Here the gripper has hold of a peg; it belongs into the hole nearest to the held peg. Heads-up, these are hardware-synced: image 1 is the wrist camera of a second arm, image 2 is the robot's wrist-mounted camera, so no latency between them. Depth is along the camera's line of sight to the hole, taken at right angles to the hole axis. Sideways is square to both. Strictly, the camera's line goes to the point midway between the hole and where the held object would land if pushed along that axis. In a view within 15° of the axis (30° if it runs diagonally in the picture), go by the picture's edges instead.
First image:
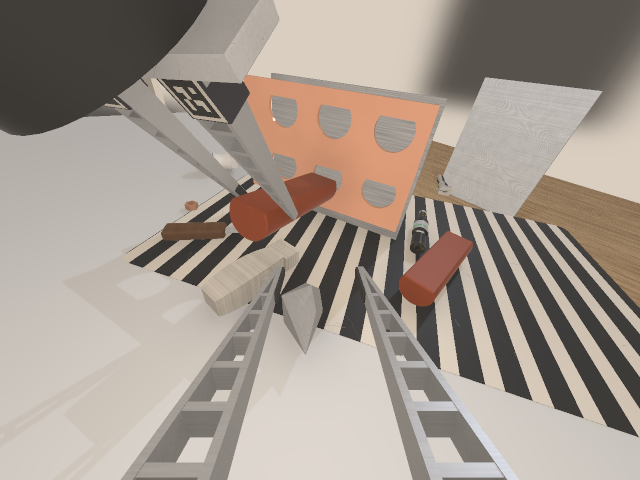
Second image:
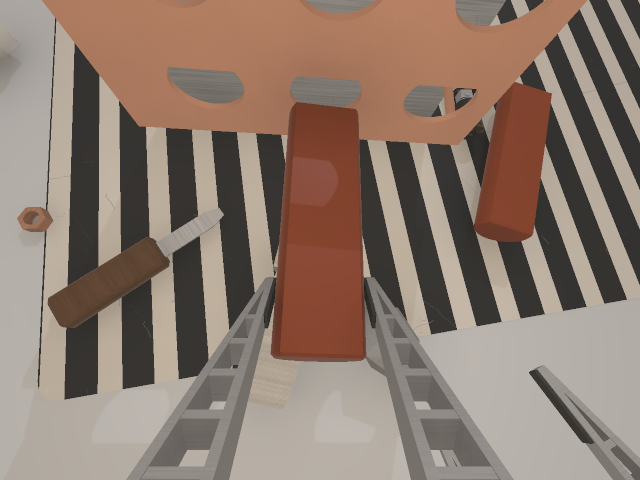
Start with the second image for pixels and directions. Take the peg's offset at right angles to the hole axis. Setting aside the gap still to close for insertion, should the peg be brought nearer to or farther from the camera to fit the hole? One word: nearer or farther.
nearer

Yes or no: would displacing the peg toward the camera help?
Yes

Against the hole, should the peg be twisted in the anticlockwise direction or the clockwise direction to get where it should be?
anticlockwise

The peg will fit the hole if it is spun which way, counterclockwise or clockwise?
counterclockwise

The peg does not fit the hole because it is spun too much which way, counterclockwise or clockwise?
clockwise

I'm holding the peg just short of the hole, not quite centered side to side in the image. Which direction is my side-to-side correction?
Rightward.

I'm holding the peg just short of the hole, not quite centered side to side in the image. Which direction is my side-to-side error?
Leftward.

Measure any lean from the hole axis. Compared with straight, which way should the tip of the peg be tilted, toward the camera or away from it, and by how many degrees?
Toward the camera, 8°

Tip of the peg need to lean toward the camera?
Yes

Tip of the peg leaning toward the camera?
No
